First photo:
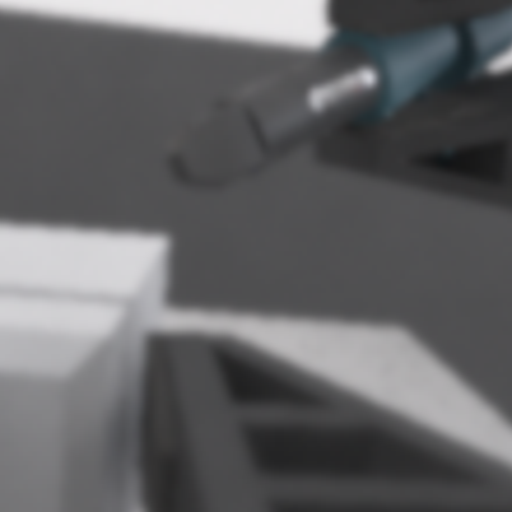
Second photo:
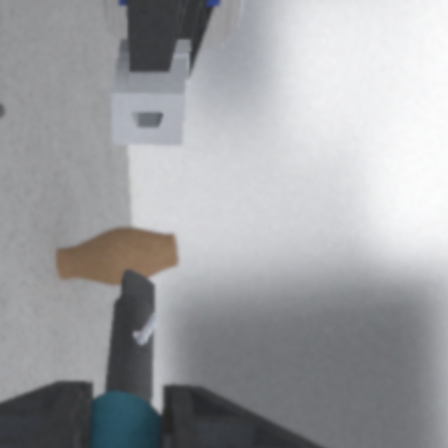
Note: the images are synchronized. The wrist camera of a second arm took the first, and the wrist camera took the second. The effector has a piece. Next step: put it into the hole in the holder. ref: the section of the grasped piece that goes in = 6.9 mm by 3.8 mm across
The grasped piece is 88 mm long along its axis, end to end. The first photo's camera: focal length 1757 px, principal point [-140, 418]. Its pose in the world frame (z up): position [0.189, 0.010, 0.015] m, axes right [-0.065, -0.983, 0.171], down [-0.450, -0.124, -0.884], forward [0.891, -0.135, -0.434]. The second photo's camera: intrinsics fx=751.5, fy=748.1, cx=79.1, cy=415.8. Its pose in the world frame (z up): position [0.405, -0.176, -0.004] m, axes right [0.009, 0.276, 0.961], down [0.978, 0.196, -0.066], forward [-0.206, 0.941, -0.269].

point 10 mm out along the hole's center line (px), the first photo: [87, 308]
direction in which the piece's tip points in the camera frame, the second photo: [0.09, -0.62, 0.78]
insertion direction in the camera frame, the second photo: [0.13, -0.84, 0.53]
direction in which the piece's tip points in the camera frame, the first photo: [-0.59, 0.34, -0.74]
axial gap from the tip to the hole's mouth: 51 mm
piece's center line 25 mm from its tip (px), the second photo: [131, 345]
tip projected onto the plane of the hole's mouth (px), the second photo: [156, 117]
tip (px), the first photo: [178, 167]
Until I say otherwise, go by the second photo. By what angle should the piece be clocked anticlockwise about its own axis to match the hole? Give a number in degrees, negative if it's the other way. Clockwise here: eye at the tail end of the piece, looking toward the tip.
+28
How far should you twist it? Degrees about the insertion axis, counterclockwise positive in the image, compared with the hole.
+28
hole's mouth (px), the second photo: [147, 120]
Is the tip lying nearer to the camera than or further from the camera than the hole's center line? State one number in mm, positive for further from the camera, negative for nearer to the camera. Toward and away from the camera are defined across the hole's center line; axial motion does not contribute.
-1
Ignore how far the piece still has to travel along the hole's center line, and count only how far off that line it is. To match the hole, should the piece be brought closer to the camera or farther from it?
Farther
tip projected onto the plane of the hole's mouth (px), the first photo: [74, 322]
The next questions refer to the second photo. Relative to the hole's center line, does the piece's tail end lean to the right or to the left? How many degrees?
right, 1 degree
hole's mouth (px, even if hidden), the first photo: [60, 348]
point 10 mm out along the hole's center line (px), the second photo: [144, 147]
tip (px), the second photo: [136, 276]
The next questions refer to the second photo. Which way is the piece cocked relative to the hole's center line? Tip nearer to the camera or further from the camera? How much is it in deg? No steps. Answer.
further, 19 degrees
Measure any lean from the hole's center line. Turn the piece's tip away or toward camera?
toward
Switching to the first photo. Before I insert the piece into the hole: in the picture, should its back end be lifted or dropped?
Dropped
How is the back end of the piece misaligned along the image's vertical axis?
Tilted up
